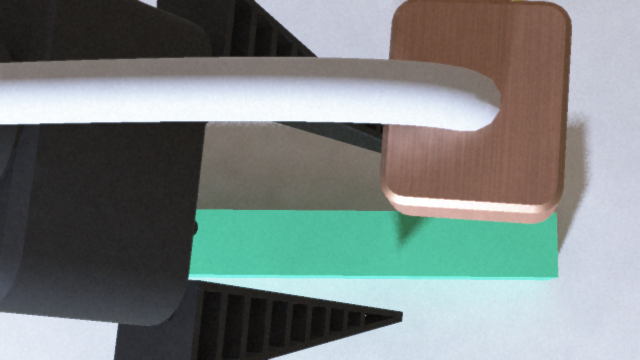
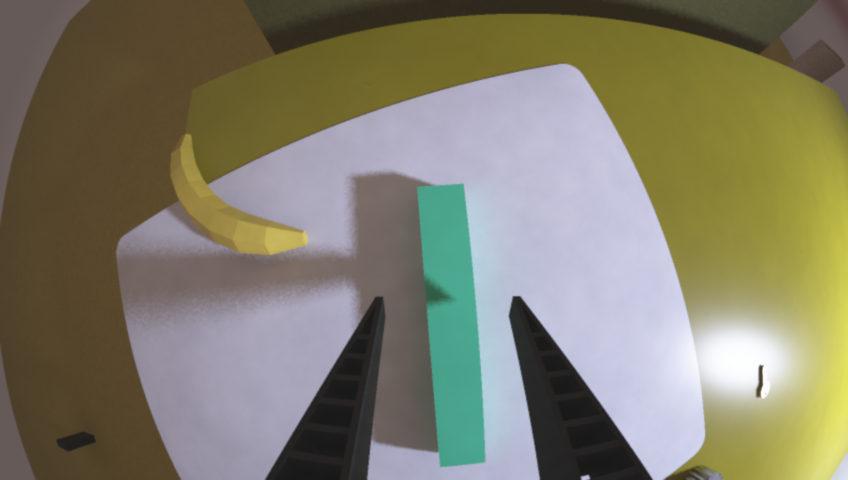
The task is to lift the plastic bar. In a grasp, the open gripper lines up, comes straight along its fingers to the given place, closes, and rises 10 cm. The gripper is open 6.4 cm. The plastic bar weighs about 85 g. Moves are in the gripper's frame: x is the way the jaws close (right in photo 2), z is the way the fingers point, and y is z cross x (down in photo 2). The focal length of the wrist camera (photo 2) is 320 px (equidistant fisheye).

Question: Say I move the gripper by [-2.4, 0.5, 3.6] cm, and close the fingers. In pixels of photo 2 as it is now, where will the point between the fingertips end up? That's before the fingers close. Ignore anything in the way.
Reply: [405, 272]

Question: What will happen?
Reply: A finger hits the plastic bar on the way in.

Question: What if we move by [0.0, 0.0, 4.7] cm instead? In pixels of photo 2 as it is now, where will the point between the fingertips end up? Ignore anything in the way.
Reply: [444, 256]

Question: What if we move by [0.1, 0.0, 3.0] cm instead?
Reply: [447, 272]

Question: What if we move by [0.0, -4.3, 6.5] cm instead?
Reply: [444, 181]
